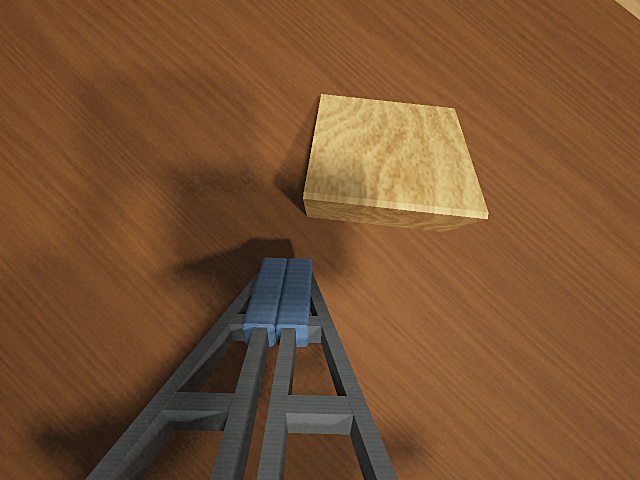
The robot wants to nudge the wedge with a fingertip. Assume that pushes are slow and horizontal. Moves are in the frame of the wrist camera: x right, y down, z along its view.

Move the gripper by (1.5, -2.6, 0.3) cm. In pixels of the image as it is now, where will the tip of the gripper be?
(334, 187)

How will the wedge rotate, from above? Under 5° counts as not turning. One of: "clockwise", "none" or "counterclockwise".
clockwise
